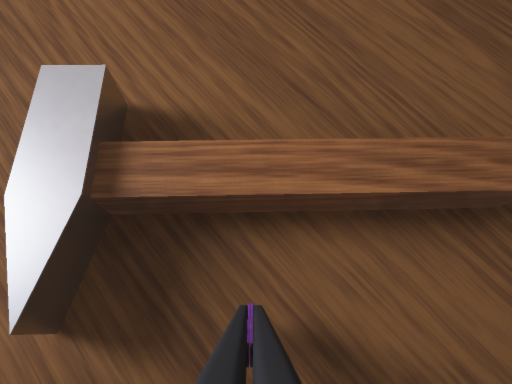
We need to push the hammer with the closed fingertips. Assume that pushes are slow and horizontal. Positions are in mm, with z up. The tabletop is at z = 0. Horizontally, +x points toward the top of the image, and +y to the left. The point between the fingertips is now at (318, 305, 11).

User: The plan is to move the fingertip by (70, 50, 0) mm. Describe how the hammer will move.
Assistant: It slides, and turns counterclockwise by about 30° (seen from above).
